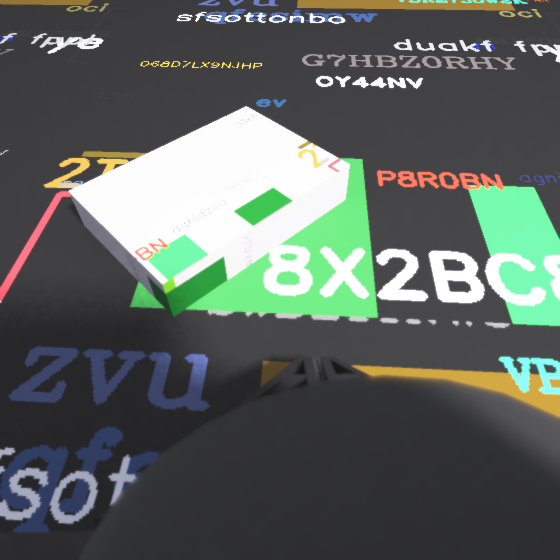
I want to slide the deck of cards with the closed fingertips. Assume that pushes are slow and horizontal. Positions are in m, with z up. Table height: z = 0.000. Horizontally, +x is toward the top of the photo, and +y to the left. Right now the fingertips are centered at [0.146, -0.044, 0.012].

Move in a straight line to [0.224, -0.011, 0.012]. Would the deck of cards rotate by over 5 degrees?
No
